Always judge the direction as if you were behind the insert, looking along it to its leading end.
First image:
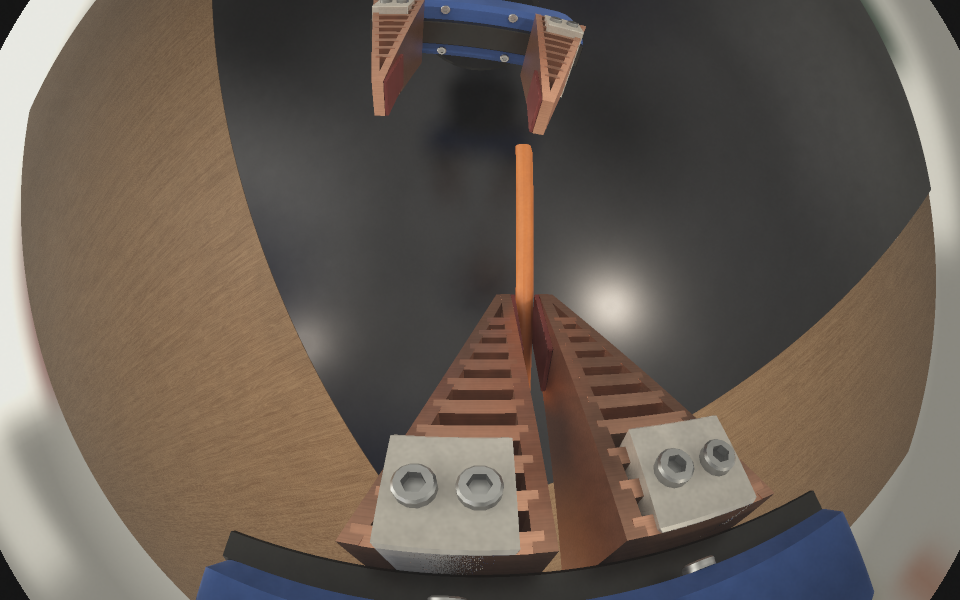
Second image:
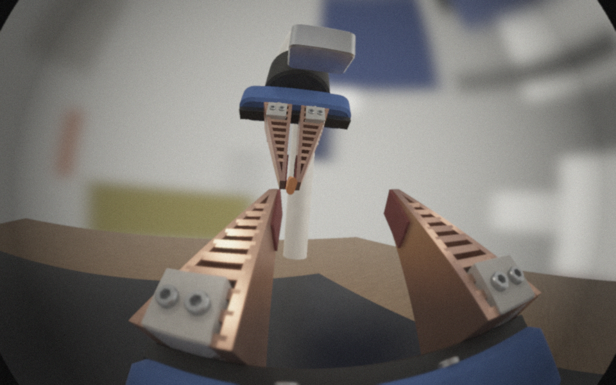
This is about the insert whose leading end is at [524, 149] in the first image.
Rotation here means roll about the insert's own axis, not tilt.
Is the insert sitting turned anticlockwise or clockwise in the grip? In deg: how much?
13.8° anticlockwise
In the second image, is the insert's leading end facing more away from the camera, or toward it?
toward
